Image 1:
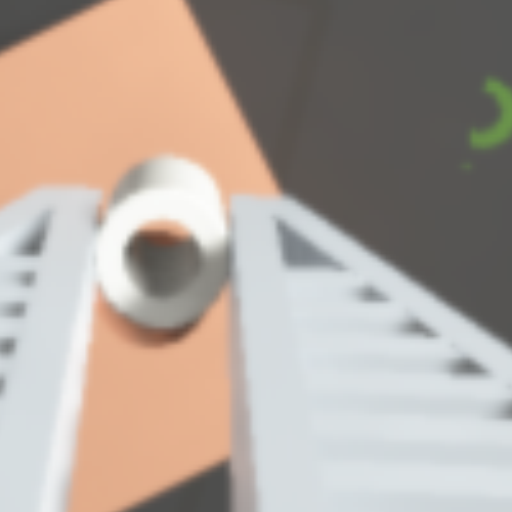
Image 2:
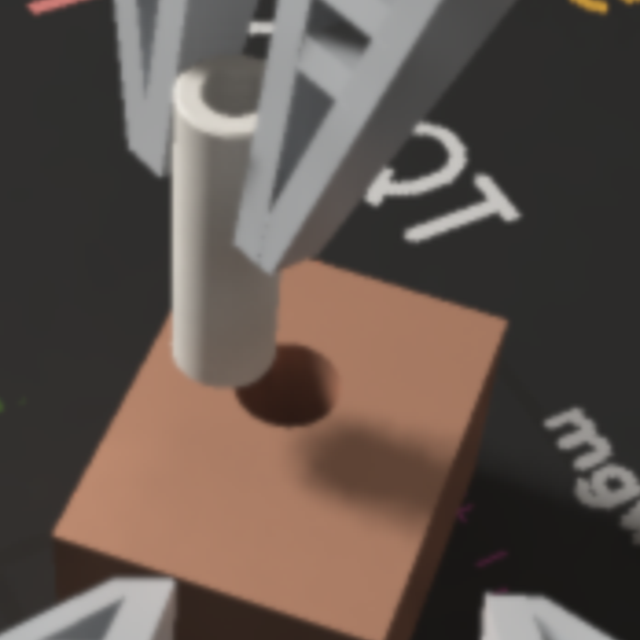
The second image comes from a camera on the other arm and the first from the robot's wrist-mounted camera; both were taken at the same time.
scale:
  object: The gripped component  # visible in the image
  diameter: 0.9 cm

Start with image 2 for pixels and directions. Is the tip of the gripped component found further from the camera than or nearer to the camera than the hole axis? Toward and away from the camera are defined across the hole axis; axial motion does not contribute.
nearer
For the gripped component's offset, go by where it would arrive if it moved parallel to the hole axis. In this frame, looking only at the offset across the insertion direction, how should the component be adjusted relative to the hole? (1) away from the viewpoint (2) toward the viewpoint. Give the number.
1
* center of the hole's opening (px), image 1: (152, 288)
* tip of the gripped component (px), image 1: (165, 213)
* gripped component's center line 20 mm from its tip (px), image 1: (163, 240)
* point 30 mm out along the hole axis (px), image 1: (147, 349)
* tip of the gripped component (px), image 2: (223, 347)
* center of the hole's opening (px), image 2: (287, 384)
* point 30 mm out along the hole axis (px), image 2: (308, 153)
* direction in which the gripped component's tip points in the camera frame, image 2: [-0.08, 0.61, 0.78]
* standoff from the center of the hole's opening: 10 mm
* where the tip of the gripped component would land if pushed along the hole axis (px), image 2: (220, 419)
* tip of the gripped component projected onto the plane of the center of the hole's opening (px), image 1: (165, 200)
